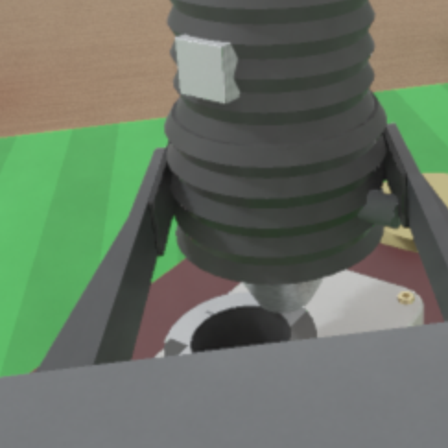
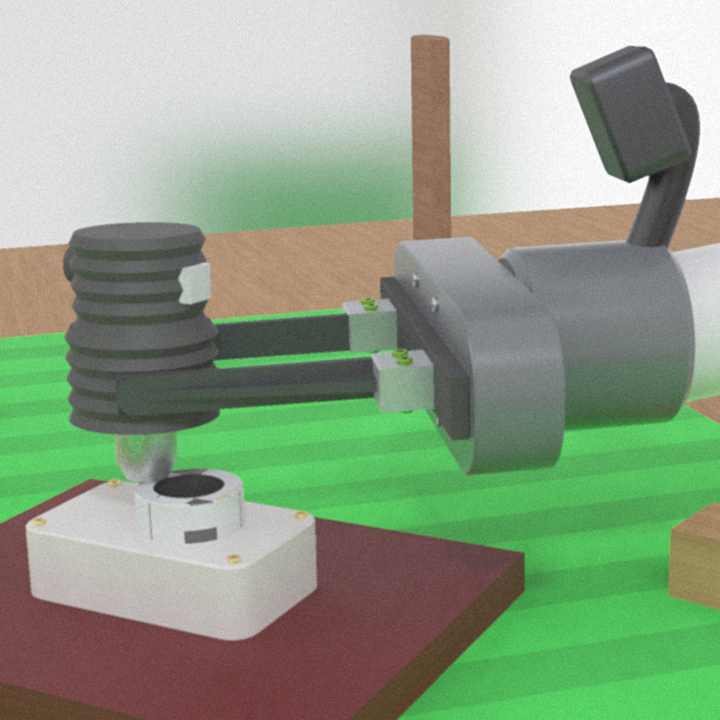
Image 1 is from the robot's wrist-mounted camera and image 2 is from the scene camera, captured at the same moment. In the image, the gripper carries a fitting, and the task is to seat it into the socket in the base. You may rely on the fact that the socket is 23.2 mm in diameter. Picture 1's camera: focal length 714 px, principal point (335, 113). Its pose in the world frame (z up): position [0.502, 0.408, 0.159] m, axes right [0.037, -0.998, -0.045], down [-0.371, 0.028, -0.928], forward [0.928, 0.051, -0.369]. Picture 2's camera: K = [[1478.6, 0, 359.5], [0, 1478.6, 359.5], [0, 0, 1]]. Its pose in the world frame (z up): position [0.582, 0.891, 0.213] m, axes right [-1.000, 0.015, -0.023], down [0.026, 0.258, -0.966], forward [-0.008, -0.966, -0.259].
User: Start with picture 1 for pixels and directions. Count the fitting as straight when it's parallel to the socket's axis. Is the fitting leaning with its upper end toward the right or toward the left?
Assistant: Its upper end is leaning toward the right.
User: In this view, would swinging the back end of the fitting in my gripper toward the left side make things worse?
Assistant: No
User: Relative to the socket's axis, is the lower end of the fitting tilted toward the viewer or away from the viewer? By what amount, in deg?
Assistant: away, 1°
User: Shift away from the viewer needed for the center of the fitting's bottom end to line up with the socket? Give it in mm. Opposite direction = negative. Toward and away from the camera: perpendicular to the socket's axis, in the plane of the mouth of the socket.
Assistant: -12.4
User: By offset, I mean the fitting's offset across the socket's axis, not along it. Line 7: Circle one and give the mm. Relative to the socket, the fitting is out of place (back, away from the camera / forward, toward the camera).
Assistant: Back, away from the camera, 12.4 mm
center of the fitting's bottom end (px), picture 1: (284, 294)
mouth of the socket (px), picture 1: (240, 336)
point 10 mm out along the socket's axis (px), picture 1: (236, 300)
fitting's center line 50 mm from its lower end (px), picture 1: (276, 107)
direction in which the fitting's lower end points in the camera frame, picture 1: [0.01, 0.92, 0.38]
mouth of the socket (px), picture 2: (188, 485)
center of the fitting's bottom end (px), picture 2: (147, 475)
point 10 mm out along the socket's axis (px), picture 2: (187, 456)
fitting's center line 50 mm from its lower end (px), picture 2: (141, 326)
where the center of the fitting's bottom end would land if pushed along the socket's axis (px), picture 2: (147, 478)
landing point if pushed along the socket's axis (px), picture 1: (284, 297)
